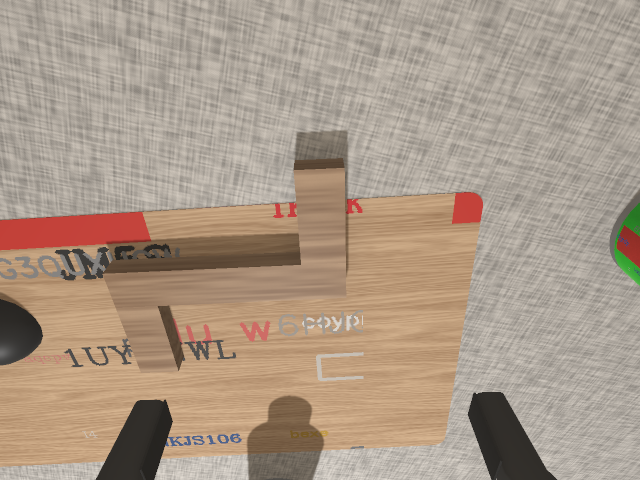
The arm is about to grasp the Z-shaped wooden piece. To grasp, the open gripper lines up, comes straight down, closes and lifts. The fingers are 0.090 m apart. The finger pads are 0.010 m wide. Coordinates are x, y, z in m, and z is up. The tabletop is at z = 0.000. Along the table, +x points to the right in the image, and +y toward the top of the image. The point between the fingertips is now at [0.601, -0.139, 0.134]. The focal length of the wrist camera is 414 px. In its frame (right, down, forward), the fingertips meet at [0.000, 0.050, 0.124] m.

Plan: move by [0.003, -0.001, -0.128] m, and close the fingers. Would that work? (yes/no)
yes
